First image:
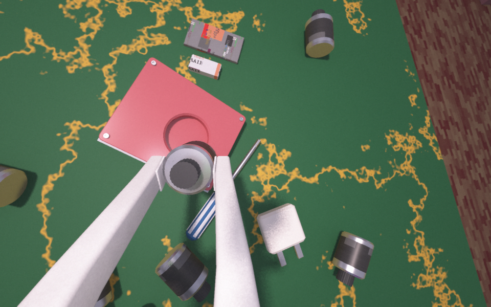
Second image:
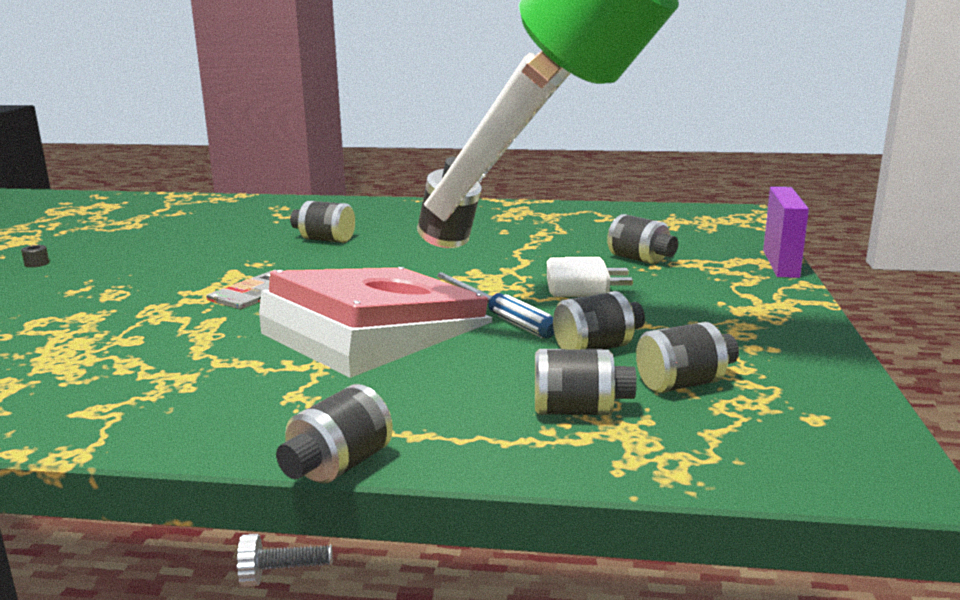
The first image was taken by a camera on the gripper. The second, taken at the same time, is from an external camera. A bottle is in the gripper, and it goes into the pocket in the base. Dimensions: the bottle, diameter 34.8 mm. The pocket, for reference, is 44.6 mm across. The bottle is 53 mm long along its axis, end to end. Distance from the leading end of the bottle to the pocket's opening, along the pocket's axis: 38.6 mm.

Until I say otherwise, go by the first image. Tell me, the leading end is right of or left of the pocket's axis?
Right

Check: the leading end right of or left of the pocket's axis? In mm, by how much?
Right, 3.2 mm

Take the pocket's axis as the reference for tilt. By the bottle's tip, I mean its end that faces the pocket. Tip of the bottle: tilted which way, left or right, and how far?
19° to the right

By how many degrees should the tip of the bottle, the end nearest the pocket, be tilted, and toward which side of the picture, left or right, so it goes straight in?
19° to the left

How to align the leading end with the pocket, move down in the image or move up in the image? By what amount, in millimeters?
Up, 25.1 mm

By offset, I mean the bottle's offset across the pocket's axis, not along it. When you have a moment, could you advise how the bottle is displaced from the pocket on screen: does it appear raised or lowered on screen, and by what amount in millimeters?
Lowered, 25.1 mm

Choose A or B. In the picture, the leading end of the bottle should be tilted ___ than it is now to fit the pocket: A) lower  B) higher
A

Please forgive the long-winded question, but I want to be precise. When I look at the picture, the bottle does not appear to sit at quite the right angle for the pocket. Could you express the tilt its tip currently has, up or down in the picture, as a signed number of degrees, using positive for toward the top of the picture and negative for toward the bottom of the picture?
+11°
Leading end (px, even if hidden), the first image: [197, 160]
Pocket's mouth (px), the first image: [188, 136]
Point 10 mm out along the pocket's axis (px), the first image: [189, 135]
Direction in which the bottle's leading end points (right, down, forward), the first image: [-0.06, -0.15, 0.99]
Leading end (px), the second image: [442, 235]
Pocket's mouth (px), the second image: [398, 285]
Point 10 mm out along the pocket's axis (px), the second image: [400, 271]
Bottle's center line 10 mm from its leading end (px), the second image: [445, 222]
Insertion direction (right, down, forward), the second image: [-0.14, 0.97, 0.20]
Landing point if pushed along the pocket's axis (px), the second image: [434, 292]
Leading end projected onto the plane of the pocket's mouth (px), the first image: [191, 160]
